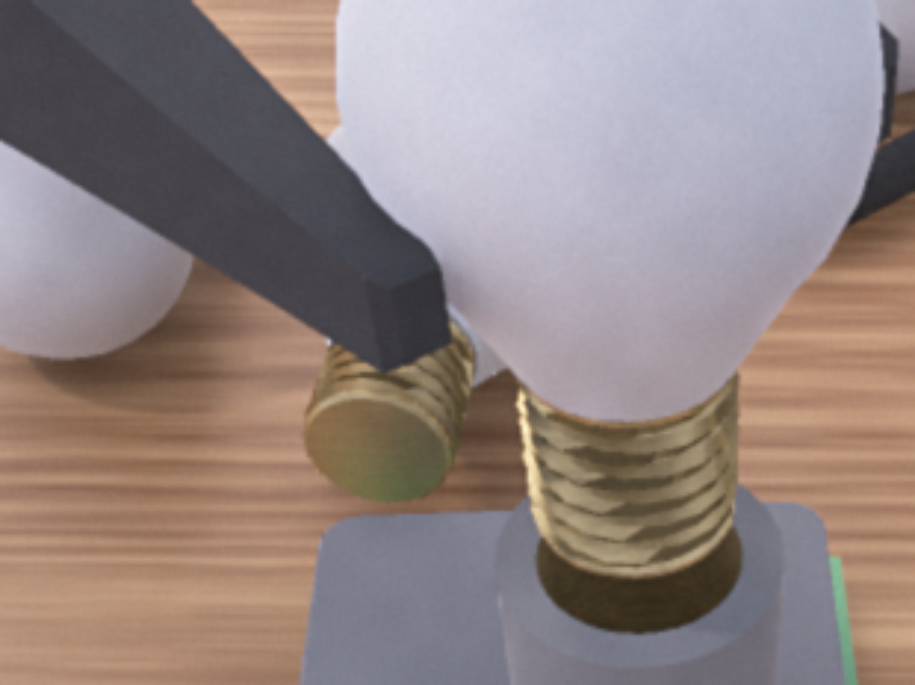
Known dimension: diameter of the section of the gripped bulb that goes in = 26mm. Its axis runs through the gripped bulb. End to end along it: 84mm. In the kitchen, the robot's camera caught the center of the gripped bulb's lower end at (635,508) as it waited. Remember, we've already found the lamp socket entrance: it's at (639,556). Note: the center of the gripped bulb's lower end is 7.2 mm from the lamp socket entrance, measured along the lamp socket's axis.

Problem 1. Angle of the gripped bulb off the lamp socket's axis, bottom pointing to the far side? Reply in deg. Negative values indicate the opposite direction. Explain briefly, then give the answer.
If it were straight, the gripped bulb would be seen about 45° from end-on
It's seen about 45° from end-on
Its top leans 45 - 45 = 0°
Final answer: 0

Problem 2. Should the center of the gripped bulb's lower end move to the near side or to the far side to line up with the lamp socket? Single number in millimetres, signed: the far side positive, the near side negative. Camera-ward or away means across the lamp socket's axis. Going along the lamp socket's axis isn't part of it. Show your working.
Bottom at (635,508), lamp socket at (639,556)
Gap along the axis ≈ 7.2 mm
Pushed straight in, it lands at (637,548)
Its miss has a component of 7.3 px to the far side
Scale that way ≈ 5.65 px/mm
Offset = 7.3 / 5.65 = 1.3 mm
Final answer: -1.3
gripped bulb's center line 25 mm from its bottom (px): (627,350)
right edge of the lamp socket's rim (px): (742,551)
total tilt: 0 degrees
